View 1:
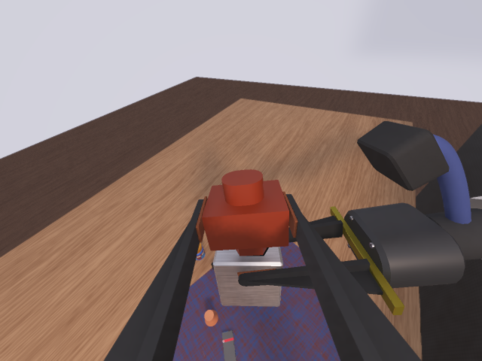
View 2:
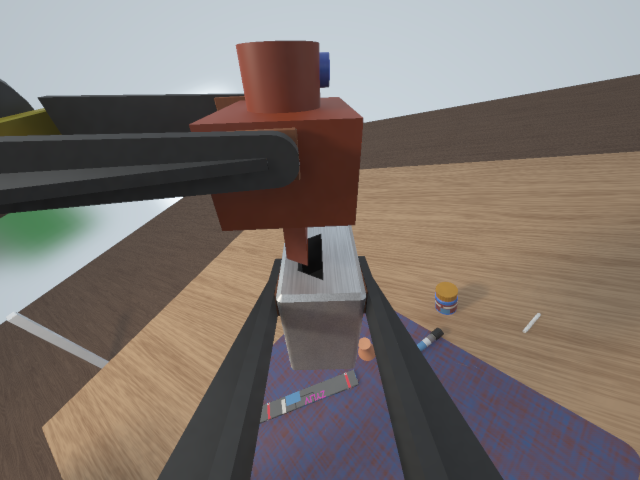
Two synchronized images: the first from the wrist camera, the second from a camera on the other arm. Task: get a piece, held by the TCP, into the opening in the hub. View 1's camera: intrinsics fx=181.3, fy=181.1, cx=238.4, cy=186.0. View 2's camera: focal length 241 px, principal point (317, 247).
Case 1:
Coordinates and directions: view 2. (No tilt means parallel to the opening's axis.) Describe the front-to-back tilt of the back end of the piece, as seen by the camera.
Leaning away from the camera
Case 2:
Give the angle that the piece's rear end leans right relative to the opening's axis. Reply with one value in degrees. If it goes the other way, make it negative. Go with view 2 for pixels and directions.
0
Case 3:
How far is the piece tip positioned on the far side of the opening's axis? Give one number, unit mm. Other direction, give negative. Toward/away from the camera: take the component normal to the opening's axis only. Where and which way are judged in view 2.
0.7
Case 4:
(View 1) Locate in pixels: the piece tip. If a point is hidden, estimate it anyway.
(251, 251)
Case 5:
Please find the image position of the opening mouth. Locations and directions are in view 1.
(251, 250)
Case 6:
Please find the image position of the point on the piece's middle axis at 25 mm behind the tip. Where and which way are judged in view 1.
(248, 231)
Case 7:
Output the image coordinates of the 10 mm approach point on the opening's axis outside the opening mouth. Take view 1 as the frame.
(251, 243)
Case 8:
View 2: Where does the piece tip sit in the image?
(298, 246)
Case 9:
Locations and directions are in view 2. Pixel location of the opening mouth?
(310, 254)
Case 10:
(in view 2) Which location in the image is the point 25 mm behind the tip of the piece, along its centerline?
(293, 200)
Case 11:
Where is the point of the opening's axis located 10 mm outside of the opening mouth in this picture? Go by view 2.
(309, 239)
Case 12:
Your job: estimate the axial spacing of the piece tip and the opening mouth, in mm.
5.8
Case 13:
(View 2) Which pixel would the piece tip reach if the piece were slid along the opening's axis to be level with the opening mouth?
(298, 254)
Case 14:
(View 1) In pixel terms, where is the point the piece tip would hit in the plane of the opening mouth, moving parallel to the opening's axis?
(251, 255)
